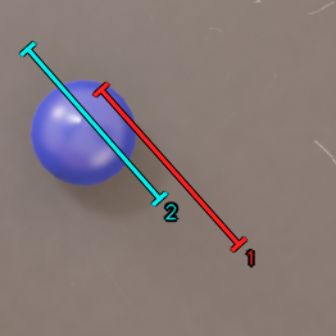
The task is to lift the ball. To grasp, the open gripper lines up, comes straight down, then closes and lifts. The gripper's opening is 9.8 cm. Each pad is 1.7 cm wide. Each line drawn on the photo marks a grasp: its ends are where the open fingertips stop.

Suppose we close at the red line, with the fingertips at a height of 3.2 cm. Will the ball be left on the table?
Yes.
